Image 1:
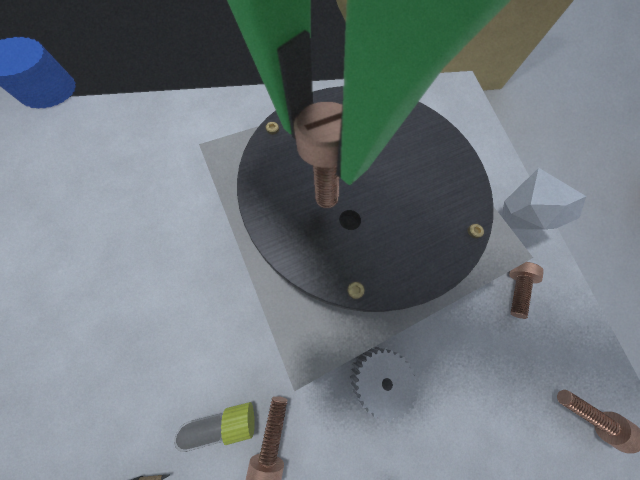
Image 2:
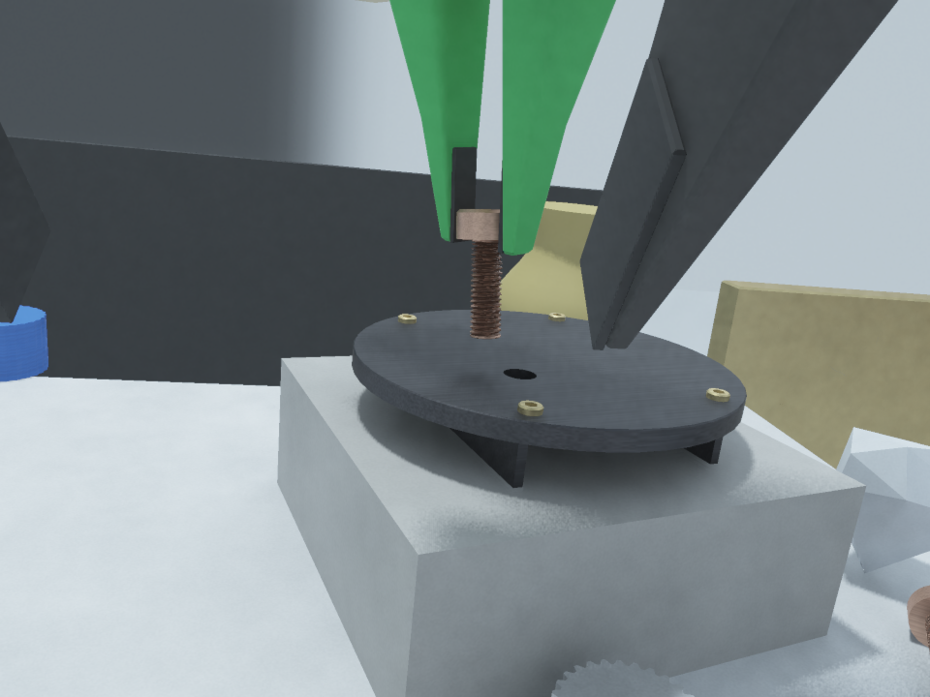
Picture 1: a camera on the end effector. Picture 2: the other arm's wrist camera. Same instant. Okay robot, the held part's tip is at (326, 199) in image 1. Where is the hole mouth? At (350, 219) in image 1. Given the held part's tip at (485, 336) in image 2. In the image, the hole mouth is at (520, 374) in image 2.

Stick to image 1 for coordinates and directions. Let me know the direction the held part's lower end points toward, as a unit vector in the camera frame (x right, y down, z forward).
[0.02, 0.43, 0.90]
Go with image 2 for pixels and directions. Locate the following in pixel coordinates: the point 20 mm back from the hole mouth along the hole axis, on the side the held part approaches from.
(527, 311)
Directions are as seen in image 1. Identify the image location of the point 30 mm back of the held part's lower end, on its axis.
(326, 145)
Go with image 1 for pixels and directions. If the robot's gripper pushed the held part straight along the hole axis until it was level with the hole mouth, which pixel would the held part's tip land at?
(325, 209)
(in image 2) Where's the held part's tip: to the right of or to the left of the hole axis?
Left
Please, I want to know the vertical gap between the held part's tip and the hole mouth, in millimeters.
9.4 mm
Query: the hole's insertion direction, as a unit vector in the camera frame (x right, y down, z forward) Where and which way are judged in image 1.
[-0.07, 0.34, 0.94]
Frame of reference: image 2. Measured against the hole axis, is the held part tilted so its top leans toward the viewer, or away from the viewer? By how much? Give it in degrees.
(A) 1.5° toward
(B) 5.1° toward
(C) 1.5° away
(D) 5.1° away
D
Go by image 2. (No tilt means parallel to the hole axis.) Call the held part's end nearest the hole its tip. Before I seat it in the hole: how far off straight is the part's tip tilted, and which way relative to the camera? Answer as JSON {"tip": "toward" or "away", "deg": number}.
{"tip": "toward", "deg": 5.1}
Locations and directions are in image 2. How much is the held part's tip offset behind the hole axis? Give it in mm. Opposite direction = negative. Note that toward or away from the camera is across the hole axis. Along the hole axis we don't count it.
4.5
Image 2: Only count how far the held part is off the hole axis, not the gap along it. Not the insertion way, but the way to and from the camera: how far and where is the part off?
4.5 mm too far from the camera
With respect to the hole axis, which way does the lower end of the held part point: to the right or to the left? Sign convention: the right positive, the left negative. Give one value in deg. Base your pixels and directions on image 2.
5.2
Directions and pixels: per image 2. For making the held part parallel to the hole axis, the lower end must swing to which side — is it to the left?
Yes
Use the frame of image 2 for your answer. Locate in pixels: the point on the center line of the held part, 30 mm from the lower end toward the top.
(487, 239)
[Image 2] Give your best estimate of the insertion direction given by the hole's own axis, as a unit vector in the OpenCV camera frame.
[-0.10, 0.96, 0.27]
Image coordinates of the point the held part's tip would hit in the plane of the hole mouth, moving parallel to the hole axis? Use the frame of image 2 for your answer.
(482, 365)
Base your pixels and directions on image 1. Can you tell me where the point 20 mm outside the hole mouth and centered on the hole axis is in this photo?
(358, 198)
